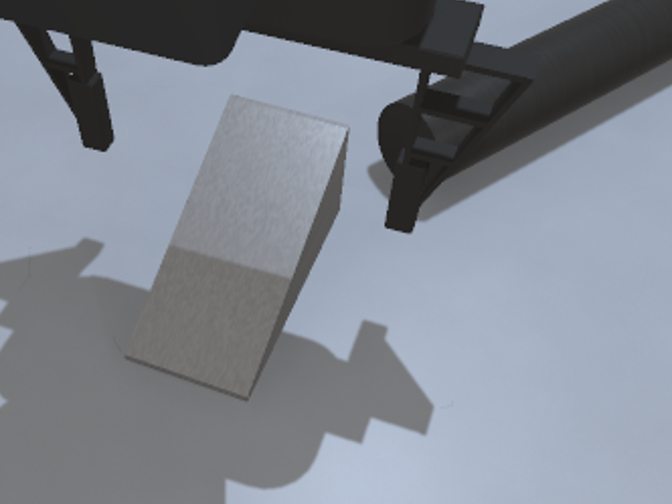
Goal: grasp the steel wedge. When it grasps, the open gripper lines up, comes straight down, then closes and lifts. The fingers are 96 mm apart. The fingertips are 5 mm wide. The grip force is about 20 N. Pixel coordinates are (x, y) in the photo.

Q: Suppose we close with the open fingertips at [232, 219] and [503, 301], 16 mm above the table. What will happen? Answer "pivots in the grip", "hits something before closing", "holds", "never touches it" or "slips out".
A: hits something before closing
